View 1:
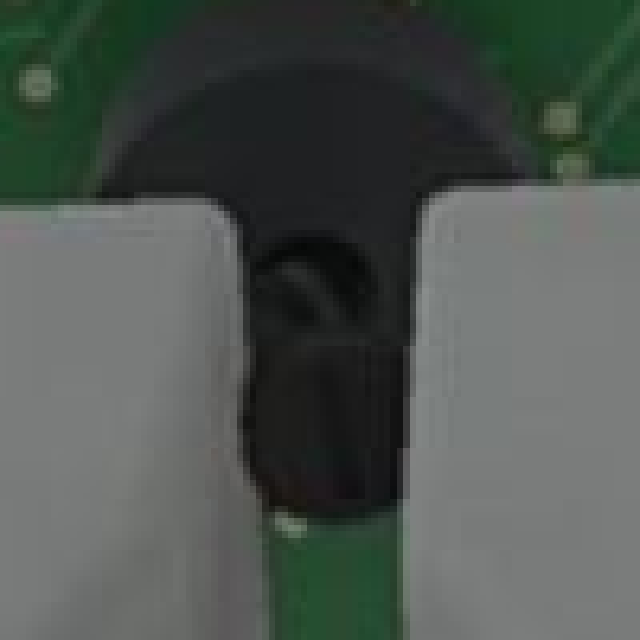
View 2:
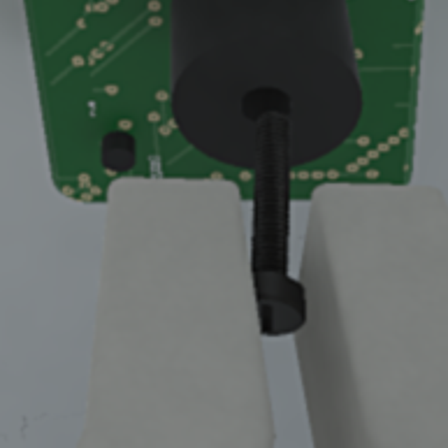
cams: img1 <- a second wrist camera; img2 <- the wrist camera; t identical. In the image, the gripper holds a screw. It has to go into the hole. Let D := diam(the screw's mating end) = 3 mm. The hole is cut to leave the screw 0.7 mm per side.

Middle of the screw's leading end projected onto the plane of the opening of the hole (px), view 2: [273, 107]
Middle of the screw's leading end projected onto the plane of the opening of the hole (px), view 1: [294, 288]
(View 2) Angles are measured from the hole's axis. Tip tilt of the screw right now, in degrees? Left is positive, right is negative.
-6°
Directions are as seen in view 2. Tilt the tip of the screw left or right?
Left
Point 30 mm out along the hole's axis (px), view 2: [294, 435]
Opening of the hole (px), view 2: [266, 105]
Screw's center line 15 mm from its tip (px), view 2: [268, 281]
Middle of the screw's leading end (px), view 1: [294, 303]
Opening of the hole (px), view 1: [313, 294]
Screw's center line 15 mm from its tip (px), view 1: [329, 408]
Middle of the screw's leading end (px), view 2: [274, 121]
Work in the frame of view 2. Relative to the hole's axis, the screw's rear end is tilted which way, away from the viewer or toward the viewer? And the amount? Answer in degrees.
Away, 6°
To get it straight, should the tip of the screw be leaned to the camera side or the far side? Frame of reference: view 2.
Lean it 6° to the far side.
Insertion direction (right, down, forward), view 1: [-0.05, -0.29, 0.95]
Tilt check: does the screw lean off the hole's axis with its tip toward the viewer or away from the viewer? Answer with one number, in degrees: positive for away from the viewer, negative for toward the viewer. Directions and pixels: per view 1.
7
